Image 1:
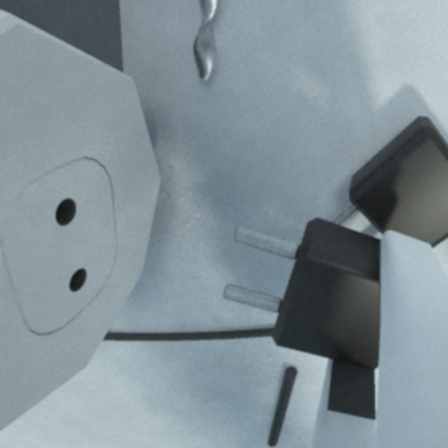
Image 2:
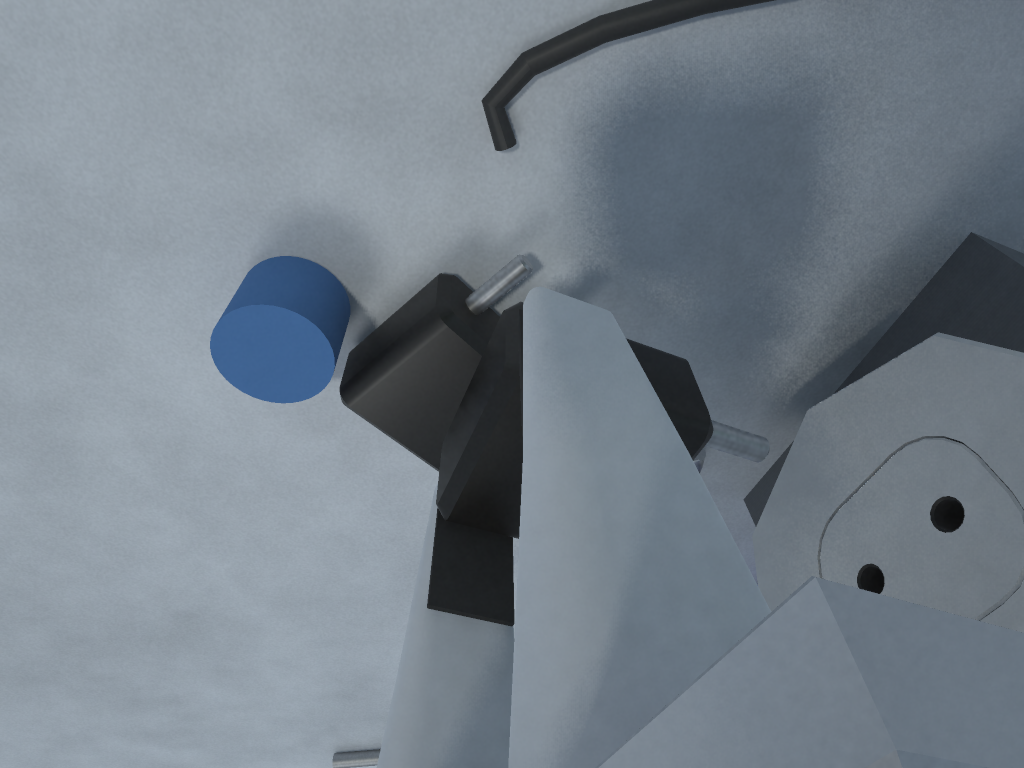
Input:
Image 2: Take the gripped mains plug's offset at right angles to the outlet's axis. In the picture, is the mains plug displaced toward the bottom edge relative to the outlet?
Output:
No
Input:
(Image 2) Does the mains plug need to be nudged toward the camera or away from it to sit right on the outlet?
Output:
Toward it
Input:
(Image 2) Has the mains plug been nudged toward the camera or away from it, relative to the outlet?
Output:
Away from it
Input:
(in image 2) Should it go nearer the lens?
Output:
Yes
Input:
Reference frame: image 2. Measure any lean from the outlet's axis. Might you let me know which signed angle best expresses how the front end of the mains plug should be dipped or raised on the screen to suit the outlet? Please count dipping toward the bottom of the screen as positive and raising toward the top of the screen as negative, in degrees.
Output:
-2°
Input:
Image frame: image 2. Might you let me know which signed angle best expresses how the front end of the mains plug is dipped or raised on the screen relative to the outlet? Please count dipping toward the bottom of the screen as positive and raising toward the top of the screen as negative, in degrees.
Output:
+2°
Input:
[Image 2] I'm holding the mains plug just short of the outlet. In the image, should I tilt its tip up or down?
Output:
Up
